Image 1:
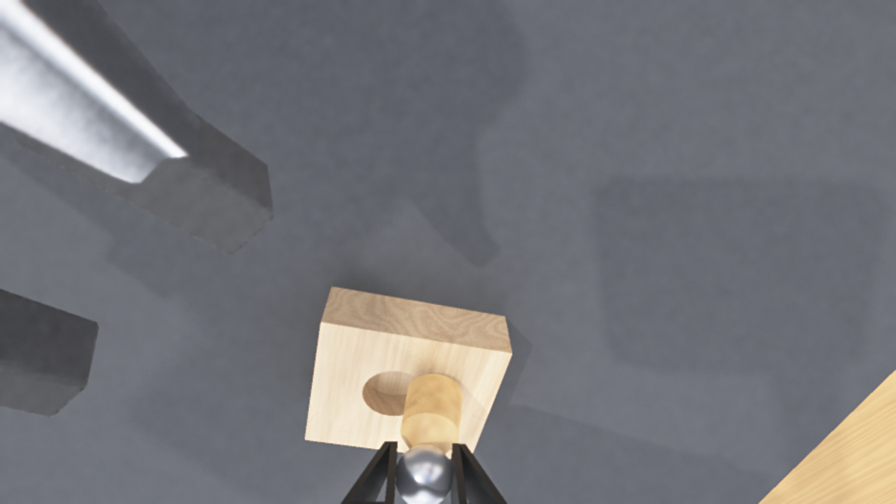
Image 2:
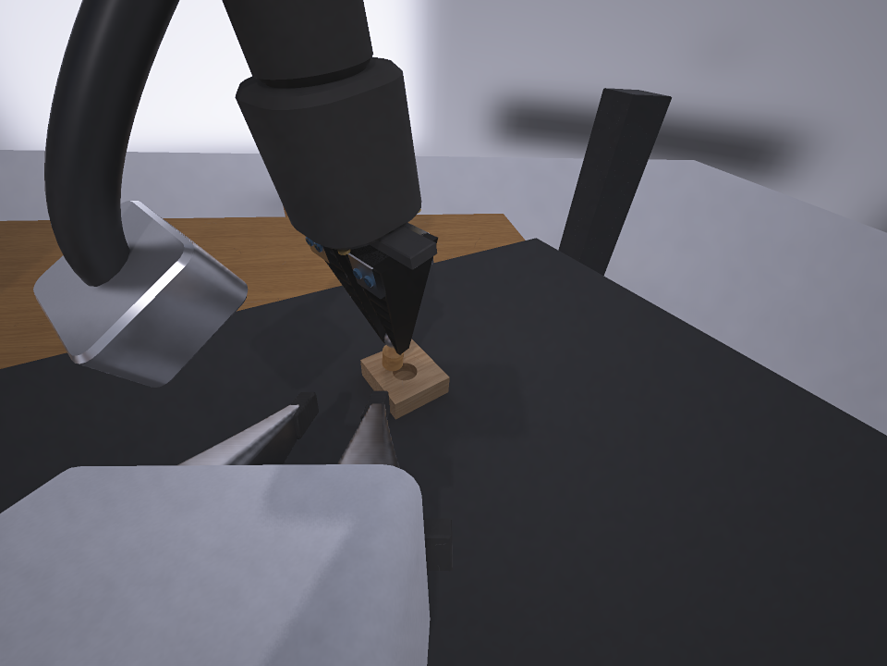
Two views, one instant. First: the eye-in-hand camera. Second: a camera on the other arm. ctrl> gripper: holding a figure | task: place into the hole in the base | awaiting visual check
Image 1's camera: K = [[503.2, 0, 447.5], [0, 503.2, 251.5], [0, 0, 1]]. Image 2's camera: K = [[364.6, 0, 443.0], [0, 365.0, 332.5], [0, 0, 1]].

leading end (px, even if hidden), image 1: (435, 392)
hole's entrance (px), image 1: (393, 394)
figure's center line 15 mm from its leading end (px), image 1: (428, 443)
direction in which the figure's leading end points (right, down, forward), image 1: [0.08, -0.51, 0.86]
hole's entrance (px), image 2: (404, 371)
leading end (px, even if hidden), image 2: (392, 363)
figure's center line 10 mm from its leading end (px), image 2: (393, 353)
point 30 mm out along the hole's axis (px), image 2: (404, 335)
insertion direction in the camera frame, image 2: [-0.06, 0.78, 0.63]
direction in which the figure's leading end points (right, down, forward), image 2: [-0.14, 0.72, 0.68]
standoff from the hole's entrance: 0.8 mm
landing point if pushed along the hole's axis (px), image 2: (392, 364)
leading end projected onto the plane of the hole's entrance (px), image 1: (435, 390)
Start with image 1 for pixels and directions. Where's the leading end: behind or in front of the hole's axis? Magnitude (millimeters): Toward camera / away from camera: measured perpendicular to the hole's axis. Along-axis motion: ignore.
1.8 mm in front
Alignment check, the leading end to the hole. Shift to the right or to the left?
left
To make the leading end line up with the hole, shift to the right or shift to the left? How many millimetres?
10.2 mm left
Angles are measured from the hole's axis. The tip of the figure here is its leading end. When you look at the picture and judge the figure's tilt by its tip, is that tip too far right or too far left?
The tip is too far right.
